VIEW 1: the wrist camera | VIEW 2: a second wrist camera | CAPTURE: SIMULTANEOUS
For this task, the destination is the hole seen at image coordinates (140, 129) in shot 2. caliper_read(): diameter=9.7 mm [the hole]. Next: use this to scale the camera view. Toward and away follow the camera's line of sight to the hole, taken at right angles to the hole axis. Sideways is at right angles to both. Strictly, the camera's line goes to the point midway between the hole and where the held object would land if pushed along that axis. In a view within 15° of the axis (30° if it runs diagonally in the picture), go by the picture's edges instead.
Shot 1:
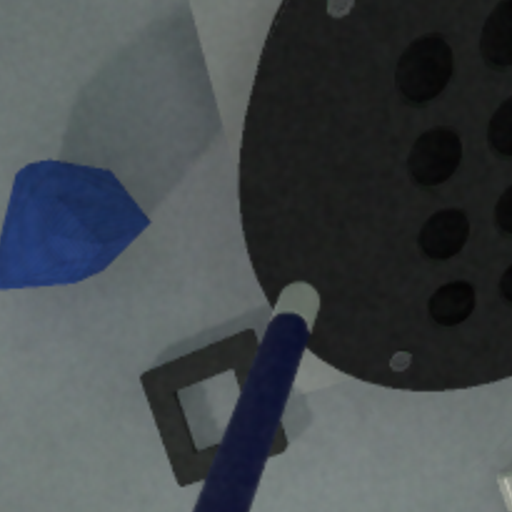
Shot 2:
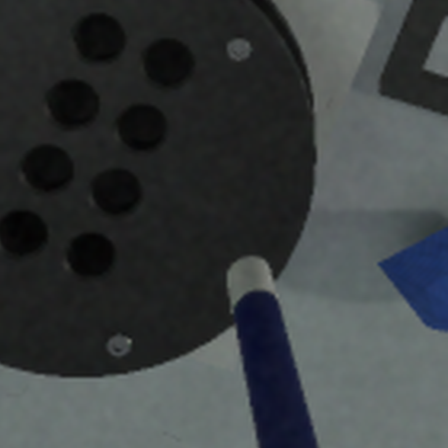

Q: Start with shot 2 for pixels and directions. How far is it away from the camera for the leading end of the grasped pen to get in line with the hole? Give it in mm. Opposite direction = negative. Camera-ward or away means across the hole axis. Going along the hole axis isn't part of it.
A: -11.8
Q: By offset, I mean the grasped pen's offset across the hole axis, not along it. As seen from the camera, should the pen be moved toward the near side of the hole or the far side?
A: near
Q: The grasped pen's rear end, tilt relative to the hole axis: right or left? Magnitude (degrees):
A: Right, 10°
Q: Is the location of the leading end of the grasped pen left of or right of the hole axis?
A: Right
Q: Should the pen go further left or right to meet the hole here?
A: left
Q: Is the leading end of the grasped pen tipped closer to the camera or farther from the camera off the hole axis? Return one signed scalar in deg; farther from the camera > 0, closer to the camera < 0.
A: 0
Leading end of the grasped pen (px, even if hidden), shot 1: (299, 300)
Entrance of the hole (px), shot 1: (445, 236)
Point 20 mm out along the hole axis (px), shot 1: (456, 273)
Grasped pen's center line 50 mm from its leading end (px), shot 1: (242, 453)
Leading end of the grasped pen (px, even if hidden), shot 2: (248, 274)
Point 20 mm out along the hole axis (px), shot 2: (124, 165)
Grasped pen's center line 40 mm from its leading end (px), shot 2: (280, 413)
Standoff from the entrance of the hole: 28.4 mm
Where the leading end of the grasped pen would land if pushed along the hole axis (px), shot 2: (254, 209)
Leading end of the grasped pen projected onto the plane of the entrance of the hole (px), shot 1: (302, 247)
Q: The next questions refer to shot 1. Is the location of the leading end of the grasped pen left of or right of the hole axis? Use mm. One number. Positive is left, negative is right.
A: 29.0
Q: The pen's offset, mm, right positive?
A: -29.0 mm
